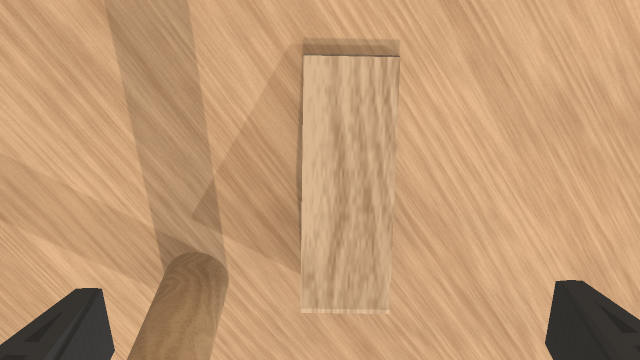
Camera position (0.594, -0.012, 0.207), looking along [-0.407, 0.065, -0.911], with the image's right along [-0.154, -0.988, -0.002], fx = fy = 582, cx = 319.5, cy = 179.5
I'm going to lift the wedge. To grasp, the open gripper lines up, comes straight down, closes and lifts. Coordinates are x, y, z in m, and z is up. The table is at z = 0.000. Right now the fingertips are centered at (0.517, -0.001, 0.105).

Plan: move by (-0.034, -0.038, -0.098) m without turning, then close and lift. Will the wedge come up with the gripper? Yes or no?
No

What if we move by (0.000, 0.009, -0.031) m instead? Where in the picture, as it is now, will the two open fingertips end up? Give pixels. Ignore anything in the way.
(116, 249) and (474, 243)

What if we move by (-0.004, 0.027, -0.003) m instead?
(4, 341) and (423, 335)
